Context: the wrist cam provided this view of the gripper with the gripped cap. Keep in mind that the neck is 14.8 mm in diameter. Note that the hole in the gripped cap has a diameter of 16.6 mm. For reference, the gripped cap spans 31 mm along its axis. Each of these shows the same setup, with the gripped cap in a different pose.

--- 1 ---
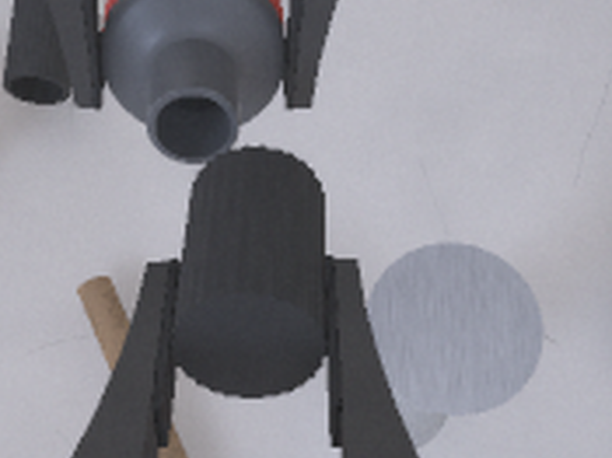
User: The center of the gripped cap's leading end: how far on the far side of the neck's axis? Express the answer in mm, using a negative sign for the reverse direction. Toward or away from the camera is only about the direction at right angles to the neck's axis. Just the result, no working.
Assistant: +5.5
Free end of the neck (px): (193, 127)
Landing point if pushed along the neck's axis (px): (254, 154)

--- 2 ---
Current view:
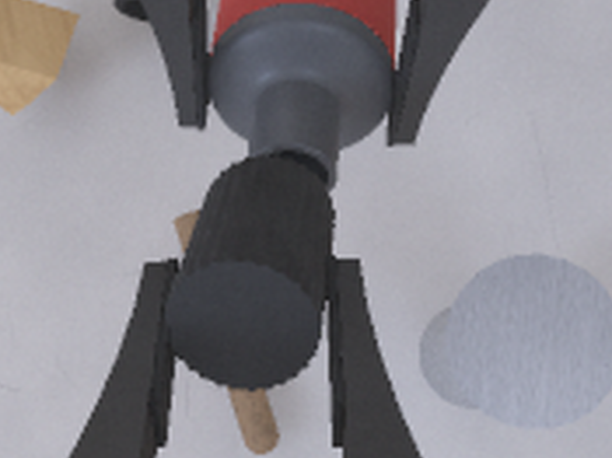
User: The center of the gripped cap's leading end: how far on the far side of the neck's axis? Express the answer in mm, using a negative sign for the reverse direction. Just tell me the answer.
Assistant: -0.2
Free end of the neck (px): (291, 176)
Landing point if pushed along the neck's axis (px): (273, 174)

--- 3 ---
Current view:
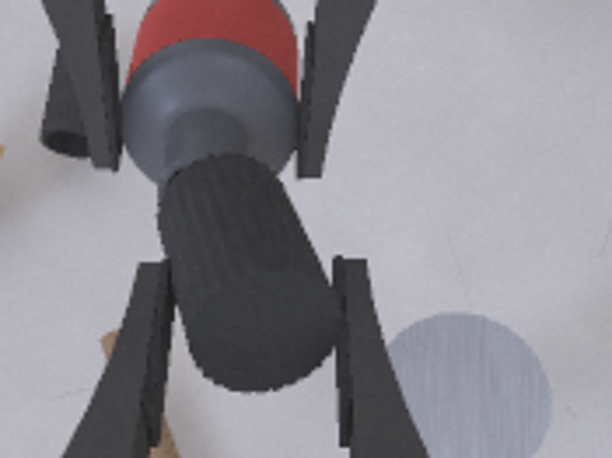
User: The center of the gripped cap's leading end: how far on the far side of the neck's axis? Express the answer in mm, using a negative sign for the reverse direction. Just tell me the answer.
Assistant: -3.2
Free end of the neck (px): (201, 194)
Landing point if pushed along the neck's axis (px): (224, 180)
